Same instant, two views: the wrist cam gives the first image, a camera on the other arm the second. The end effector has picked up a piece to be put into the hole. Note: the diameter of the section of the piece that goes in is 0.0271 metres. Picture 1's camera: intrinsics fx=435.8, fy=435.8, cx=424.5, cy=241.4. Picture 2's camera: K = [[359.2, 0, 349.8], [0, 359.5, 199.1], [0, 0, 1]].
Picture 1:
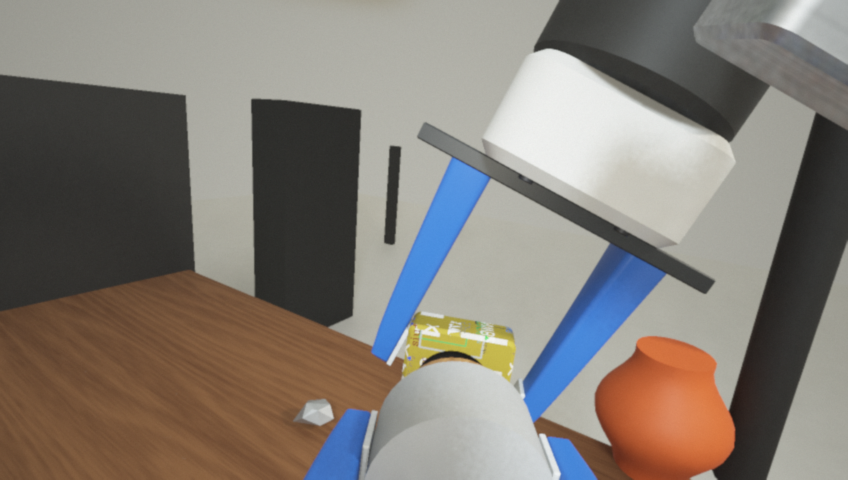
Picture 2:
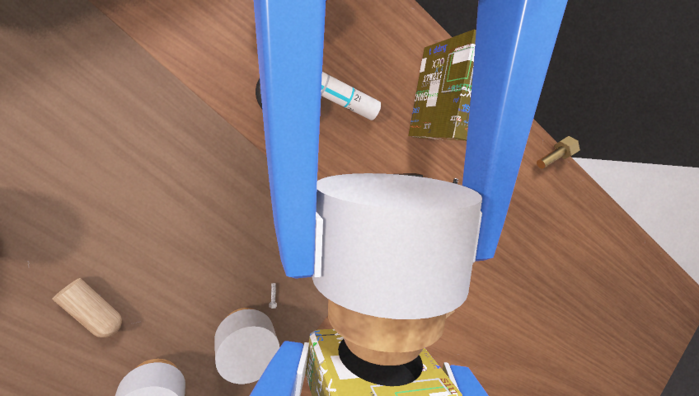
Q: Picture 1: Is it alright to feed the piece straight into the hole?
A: No. Swing the piece's back end 6 degrees left, pivoting on its tip. Then guide it straight in.
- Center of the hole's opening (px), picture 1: x=452, y=386
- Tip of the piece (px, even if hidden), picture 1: x=451, y=394
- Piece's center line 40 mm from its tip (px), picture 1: x=456, y=471
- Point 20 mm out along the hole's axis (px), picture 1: x=448, y=415
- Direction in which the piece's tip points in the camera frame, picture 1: [0.03, -0.19, 0.98]
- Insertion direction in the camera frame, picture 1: [0.13, -0.17, 0.98]
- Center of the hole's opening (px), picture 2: x=380, y=355
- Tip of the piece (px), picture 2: x=383, y=339
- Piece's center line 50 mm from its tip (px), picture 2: x=395, y=193
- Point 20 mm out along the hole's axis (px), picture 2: x=390, y=301
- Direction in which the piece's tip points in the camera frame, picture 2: [-0.05, 0.97, 0.24]
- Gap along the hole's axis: 6.2 mm
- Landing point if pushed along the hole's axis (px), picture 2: x=380, y=355
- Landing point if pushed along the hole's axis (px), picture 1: x=452, y=386

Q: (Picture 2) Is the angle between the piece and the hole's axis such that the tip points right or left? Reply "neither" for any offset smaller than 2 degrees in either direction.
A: Right

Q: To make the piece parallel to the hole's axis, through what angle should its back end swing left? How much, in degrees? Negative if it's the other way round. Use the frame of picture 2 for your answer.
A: -5
